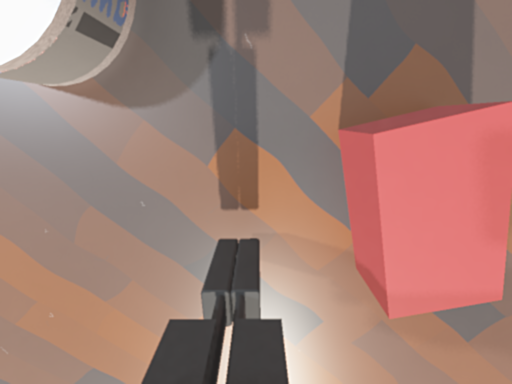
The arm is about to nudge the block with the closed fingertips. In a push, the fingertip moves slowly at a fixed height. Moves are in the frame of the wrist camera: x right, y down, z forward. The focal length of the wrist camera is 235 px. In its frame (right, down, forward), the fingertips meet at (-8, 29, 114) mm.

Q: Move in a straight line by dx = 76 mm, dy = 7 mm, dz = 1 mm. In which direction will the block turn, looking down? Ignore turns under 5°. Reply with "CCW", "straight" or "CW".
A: CCW
